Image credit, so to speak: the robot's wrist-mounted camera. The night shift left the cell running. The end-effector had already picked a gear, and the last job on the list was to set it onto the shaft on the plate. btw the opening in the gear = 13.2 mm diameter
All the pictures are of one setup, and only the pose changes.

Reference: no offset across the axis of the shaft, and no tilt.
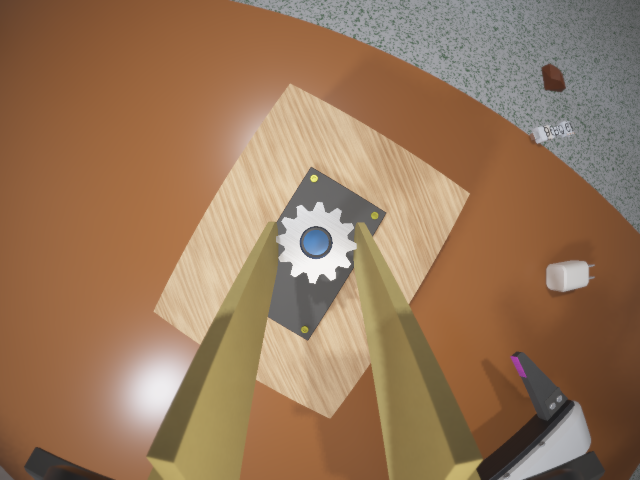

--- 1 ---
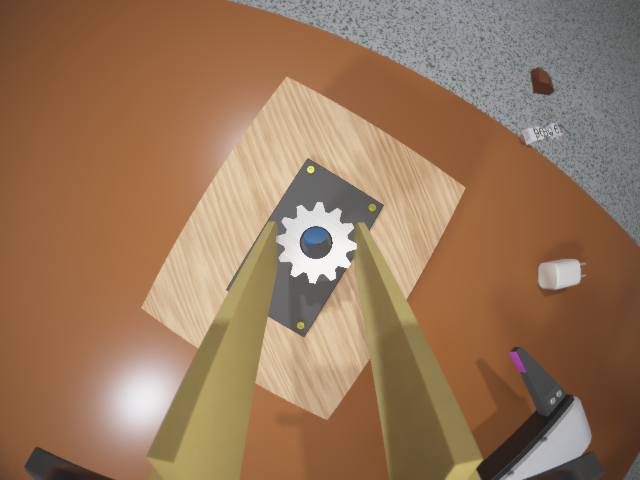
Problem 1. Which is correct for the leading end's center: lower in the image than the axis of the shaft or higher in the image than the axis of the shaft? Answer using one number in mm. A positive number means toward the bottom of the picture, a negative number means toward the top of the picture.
6

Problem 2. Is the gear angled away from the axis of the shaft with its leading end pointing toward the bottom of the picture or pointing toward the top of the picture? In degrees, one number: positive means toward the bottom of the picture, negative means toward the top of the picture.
-2
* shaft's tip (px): [315, 230]
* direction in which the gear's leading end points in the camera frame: [-0.01, 0.00, 1.00]
